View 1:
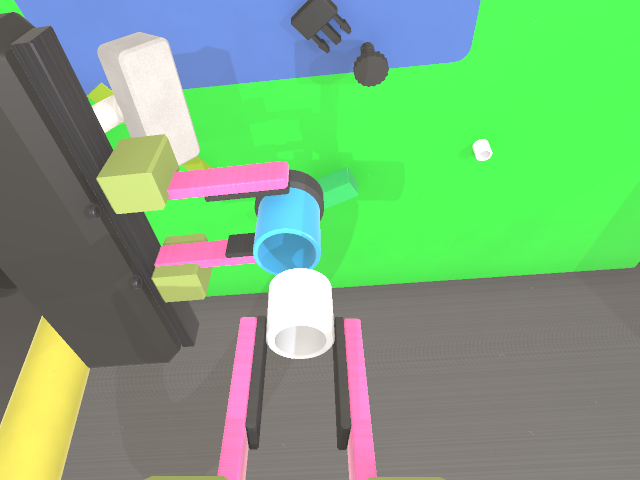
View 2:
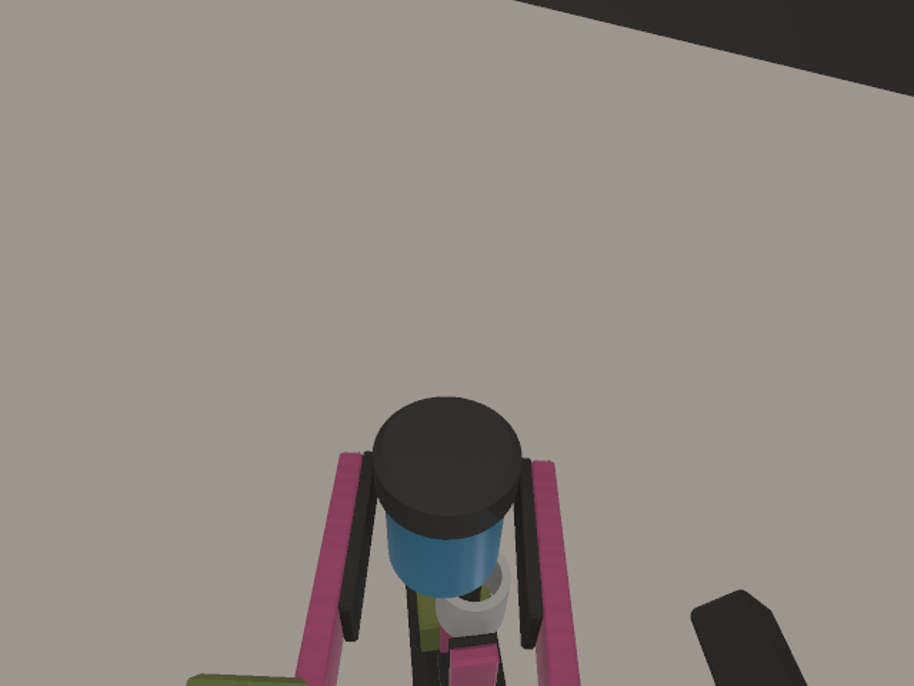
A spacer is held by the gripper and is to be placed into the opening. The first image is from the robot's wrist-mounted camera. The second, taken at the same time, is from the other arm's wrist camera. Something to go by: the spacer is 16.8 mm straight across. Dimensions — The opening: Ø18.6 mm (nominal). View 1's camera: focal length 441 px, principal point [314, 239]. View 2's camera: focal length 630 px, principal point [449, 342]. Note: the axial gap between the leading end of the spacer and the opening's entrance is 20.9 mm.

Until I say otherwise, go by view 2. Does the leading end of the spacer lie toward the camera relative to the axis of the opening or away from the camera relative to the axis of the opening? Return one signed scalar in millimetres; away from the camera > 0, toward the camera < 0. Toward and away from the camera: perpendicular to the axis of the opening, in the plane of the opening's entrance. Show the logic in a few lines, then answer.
View 2: leading end at [473, 574], opening at [443, 546]
View 1: leading end at [300, 289], opening at [286, 254]
Let g be the gap along the axis, d the offset away from view 2's camera, and s the offset to the right in view 2
s ≈ 6.7 mm
In view 2 it looks 5.7 mm out along the axis: 0.51 g - 0.86 d + 0.04 s = 5.7
In view 1 it looks 9.1 mm out along the axis: 0.71 g - 0.18 d - 0.68 s = 9.1
Solving: g = 20.8 mm, d = 6.0 mm
=> +6.0
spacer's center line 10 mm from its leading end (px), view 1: [300, 319]
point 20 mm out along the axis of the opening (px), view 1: [284, 305]
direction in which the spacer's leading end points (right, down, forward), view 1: [-0.03, -0.68, 0.73]
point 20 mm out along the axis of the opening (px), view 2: [441, 595]
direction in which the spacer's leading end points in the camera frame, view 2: [0.03, -0.73, -0.68]
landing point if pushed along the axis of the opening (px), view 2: [479, 522]
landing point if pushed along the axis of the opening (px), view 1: [301, 237]
